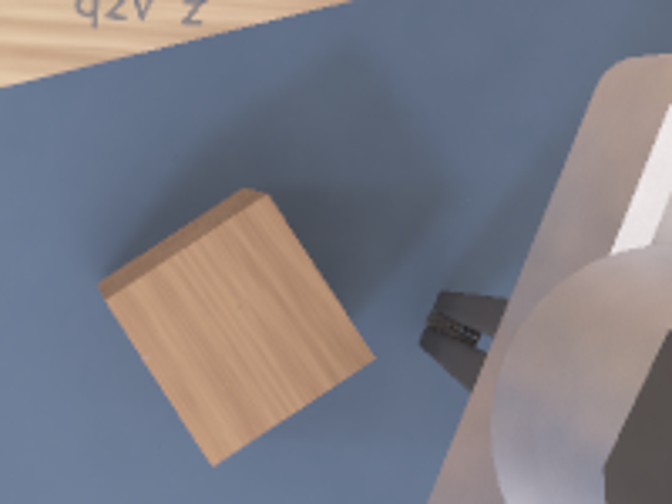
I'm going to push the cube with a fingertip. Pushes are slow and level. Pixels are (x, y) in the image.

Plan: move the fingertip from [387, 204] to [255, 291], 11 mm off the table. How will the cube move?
It slides along with almost no turn.
